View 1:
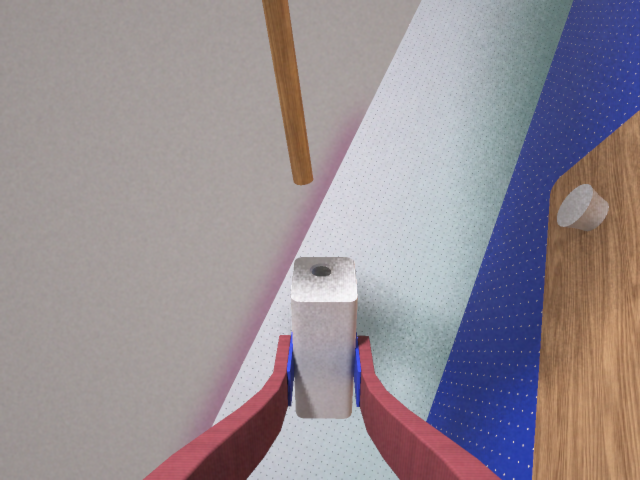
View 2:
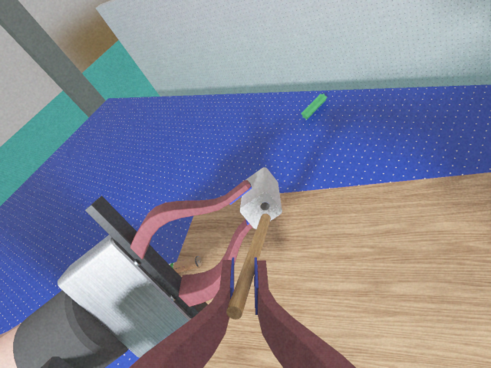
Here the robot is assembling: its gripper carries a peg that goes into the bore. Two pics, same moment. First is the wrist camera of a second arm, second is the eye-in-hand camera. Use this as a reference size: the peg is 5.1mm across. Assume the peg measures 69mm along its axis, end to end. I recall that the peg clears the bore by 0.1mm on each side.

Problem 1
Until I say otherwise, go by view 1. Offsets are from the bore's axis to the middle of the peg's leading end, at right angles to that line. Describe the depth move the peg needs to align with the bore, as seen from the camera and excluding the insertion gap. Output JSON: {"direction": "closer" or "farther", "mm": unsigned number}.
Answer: {"direction": "closer", "mm": 3.5}
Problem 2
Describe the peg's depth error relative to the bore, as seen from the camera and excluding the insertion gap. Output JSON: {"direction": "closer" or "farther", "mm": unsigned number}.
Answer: {"direction": "farther", "mm": 3.5}
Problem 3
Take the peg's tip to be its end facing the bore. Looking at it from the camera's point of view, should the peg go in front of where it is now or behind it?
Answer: front
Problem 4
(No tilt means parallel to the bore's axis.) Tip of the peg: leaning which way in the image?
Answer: Right
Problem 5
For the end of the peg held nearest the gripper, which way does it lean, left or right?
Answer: left
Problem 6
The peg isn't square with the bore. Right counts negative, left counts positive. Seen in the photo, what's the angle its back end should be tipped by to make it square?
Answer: -7°
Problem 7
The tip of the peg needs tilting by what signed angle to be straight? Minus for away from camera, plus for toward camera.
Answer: +7°
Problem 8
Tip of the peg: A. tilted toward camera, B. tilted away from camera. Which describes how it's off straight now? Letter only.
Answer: B
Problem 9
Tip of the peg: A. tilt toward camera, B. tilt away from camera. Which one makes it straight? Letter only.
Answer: A
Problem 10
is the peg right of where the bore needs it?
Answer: no
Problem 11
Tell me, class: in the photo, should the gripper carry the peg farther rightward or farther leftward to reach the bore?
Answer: It should carry it farther rightward.
